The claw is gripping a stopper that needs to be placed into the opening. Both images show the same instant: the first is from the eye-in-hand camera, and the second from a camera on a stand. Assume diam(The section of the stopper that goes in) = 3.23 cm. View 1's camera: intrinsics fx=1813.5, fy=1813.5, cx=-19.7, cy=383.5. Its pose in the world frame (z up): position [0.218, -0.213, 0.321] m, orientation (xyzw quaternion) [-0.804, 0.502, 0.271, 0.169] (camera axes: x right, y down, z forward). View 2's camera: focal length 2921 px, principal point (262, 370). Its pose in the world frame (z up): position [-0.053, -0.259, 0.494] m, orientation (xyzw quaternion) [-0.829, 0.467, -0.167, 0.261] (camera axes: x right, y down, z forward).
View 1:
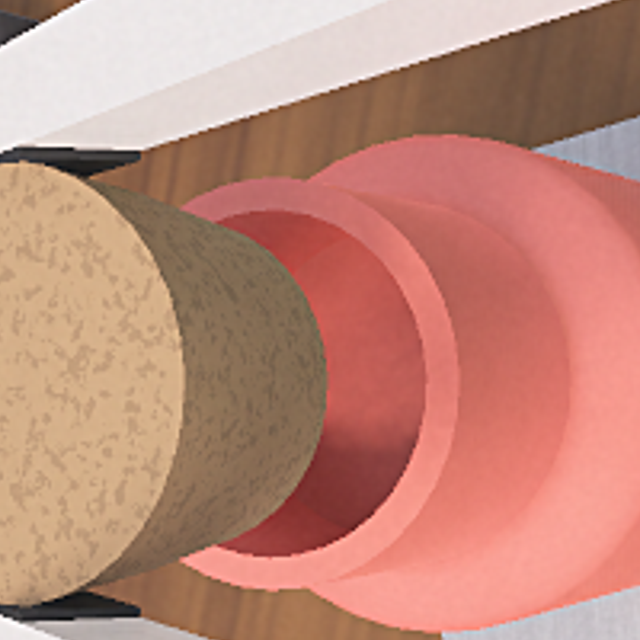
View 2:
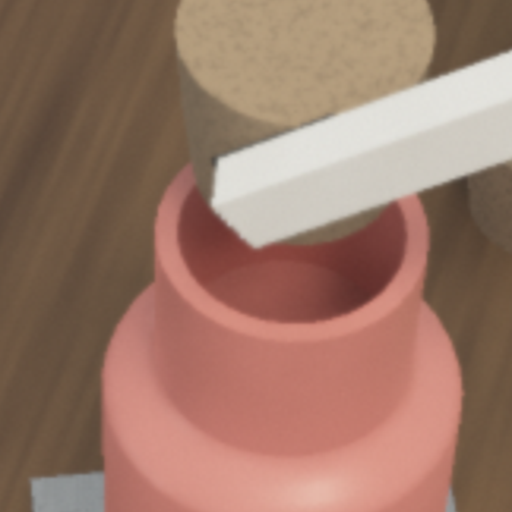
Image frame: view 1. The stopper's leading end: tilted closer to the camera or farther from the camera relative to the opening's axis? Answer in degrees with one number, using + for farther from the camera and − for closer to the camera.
-0.1
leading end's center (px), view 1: (179, 383)
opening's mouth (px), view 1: (262, 383)
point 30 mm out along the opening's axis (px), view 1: (87, 383)
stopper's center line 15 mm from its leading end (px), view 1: (84, 383)
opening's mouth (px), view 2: (292, 232)
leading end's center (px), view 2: (296, 163)
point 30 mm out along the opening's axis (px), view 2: (301, 94)
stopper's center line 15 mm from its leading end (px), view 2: (301, 92)
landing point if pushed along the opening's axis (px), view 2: (292, 232)
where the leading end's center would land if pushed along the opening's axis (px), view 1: (262, 383)
